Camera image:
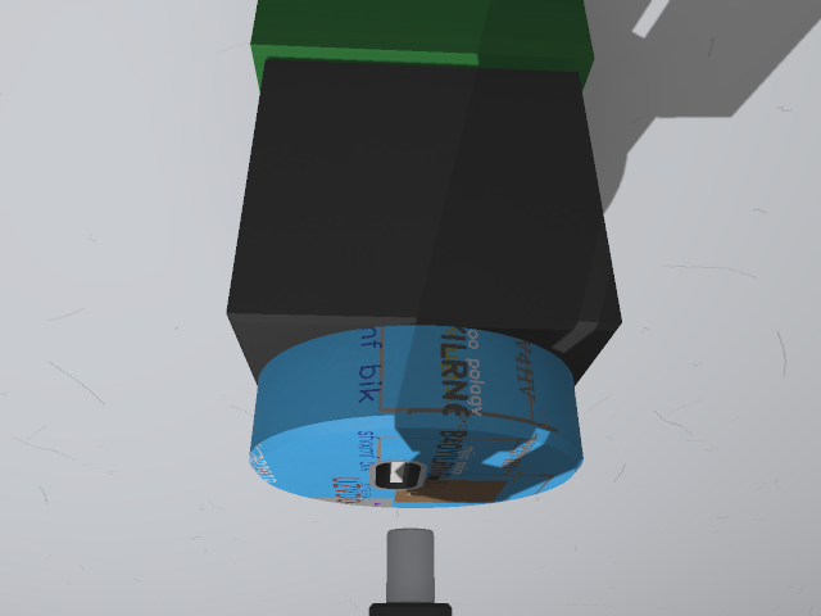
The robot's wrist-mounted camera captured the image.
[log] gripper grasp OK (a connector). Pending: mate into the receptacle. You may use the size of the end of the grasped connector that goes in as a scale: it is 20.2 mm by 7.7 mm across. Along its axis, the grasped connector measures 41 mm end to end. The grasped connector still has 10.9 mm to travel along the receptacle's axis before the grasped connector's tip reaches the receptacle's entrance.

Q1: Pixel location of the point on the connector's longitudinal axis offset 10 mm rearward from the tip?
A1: (410, 598)
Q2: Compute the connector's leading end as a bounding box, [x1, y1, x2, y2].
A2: [387, 528, 433, 542]
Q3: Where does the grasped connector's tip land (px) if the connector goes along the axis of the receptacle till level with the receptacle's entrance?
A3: (410, 473)
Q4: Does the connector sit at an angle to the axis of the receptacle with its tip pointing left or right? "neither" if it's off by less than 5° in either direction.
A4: neither
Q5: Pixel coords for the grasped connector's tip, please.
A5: (410, 536)
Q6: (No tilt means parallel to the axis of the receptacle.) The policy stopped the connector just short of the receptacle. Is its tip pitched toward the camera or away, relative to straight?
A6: Its tip is pitched toward the camera.
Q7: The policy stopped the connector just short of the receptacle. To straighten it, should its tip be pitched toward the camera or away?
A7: Its tip should be pitched away from the camera.
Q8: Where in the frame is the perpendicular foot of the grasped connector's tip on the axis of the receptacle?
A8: (396, 538)
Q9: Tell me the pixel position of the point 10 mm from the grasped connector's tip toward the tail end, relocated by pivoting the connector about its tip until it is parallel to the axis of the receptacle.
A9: (410, 598)
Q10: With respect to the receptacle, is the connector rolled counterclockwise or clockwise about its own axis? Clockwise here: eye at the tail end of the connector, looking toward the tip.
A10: counterclockwise
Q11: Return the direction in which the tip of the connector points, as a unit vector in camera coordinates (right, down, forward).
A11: [0.00, -0.90, 0.44]
